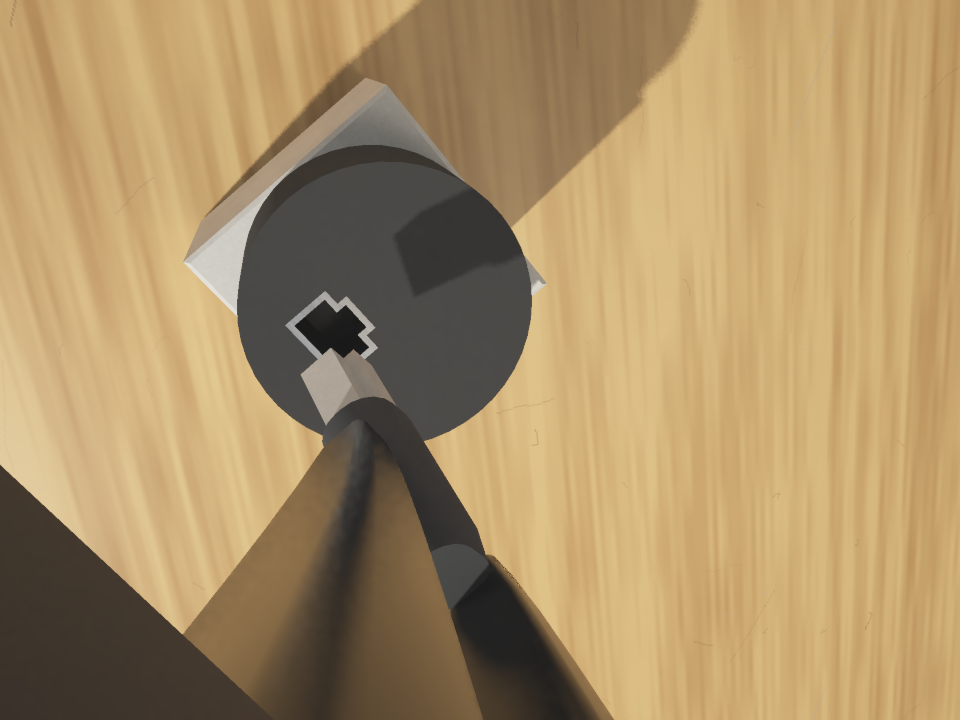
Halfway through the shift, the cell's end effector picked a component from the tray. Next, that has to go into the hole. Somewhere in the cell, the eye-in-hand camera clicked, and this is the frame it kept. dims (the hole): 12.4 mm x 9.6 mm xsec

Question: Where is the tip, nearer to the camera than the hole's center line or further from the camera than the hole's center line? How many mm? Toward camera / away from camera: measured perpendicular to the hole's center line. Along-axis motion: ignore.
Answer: further, 1.0 mm
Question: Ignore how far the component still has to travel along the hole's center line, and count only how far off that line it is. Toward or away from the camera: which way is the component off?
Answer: Away from the camera
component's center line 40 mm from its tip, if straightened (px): [356, 483]
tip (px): [337, 378]
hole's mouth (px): [332, 336]
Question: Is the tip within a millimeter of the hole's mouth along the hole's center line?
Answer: no
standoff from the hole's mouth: 20.6 mm
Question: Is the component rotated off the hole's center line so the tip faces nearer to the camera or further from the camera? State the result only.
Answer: nearer
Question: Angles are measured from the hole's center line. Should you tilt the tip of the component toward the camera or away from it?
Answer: away
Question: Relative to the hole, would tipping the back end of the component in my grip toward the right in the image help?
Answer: No
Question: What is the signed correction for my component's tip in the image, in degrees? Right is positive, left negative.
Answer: 11.5°
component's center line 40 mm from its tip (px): [429, 545]
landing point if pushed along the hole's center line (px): [330, 342]
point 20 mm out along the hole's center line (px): [338, 371]
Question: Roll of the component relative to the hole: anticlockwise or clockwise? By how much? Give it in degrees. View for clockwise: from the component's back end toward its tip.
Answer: anticlockwise, 1.3 deg
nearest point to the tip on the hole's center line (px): [339, 372]
